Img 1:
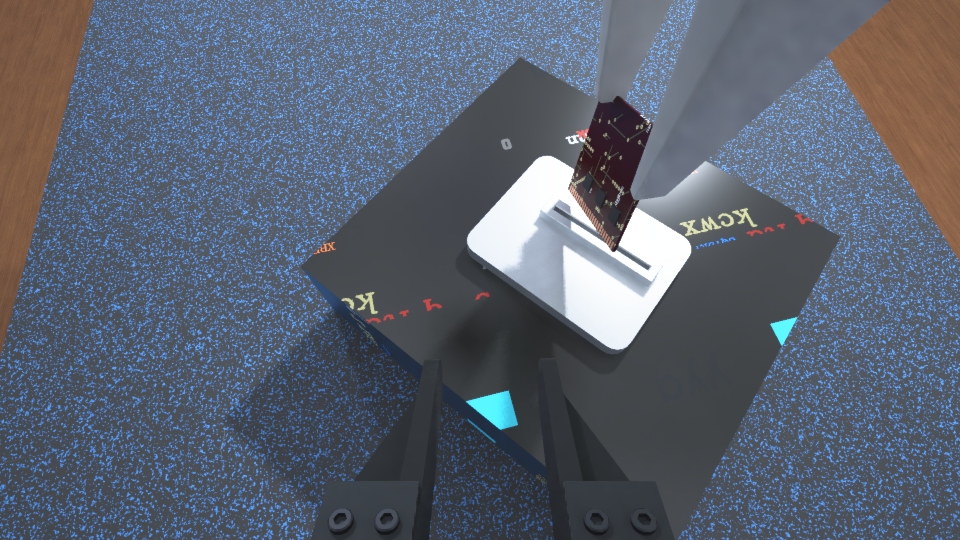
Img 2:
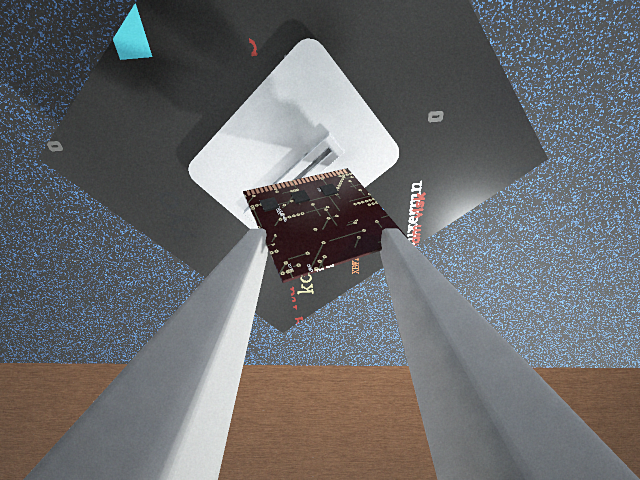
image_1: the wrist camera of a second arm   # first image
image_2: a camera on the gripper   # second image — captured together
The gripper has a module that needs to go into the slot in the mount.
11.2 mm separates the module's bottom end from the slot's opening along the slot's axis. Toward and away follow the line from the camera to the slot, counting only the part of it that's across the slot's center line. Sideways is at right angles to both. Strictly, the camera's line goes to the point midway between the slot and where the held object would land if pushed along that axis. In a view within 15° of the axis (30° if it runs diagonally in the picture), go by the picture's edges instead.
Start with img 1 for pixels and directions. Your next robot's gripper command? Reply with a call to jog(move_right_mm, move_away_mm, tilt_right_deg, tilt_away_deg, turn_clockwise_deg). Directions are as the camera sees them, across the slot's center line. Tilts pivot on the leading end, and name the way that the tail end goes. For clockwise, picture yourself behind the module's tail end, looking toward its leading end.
jog(8.2, 0.2, 1, -30, -42)
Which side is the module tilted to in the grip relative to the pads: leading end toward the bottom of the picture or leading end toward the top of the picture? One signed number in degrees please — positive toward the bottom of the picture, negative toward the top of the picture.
25
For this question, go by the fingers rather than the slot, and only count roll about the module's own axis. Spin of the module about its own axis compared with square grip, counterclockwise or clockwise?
Clockwise
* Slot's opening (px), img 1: (600, 236)
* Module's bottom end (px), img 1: (589, 218)
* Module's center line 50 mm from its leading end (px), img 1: (631, 112)
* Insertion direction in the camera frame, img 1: [-0.01, 0.42, 0.91]
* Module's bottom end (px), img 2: (298, 180)
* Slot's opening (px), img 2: (291, 184)
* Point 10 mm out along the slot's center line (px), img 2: (289, 192)
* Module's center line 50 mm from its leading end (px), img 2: (348, 256)
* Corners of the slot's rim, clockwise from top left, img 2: (254, 214), (328, 148), (331, 151), (257, 217)
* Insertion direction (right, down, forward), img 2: [0.00, -0.53, 0.85]
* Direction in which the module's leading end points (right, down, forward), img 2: [-0.42, -0.69, 0.59]
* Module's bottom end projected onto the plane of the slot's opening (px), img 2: (299, 172)
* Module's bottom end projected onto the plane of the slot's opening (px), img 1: (584, 230)
